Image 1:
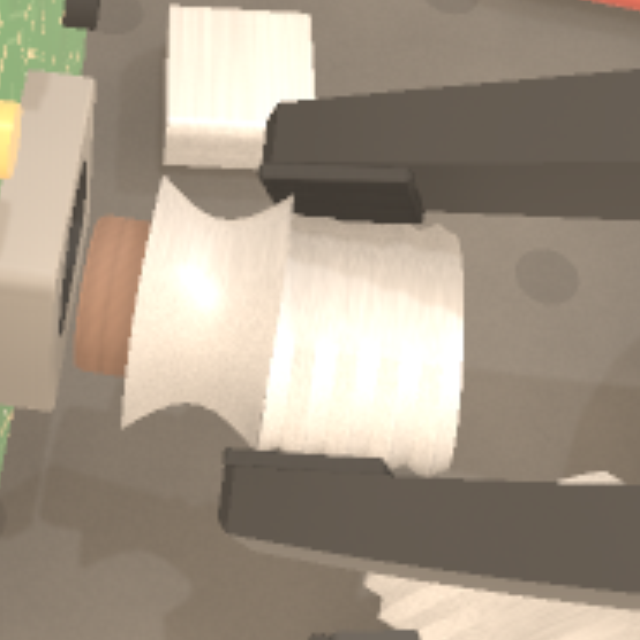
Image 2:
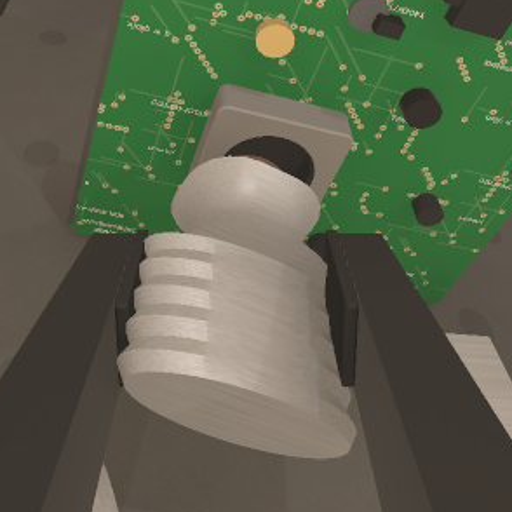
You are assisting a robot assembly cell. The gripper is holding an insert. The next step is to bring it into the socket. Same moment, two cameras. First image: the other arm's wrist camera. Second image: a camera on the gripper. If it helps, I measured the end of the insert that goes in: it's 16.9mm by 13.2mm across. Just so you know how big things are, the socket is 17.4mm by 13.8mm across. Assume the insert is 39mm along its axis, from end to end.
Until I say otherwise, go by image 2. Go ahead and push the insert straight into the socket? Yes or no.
No. Turn the insert 13° counterclockwise, as seen from its back end. Shift the insert 4.2 mm right and 1.3 mm toward the camera. Then slide it straight in.
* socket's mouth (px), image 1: [73, 248]
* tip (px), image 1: [88, 292]
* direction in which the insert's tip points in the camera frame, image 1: [-0.98, -0.15, 0.10]
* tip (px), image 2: [245, 186]
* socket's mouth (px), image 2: [266, 172]
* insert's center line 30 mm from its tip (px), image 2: [242, 345]
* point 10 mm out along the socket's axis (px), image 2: [269, 214]
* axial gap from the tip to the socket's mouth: 2.1 mm
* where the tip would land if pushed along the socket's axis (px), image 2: [245, 178]
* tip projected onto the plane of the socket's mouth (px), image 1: [68, 289]
